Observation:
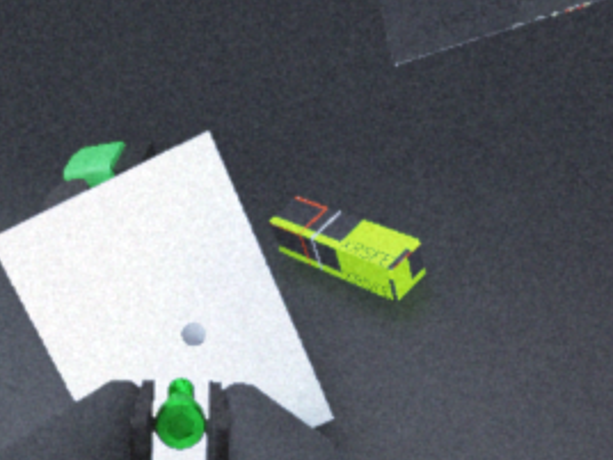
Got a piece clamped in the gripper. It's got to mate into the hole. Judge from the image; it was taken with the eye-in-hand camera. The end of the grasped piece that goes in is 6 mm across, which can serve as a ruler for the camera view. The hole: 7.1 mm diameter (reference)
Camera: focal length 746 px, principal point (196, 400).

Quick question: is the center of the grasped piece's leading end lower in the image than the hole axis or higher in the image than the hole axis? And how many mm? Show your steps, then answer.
Tip at (181, 390), hole at (193, 334)
Gap along the axis ≈ 54.3 mm
Pushed straight in, it lands at (183, 340)
Its miss has a component of 5.7 px down in the image
Scale that way ≈ 3.57 px/mm
Offset = 5.7 / 3.57 = 1.6 mm
Answer: lower, 1.6 mm
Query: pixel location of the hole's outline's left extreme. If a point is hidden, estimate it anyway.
(180, 334)
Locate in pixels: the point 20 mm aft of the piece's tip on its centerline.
(180, 418)
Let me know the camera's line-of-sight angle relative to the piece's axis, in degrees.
15°
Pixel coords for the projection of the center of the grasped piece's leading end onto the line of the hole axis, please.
(195, 382)
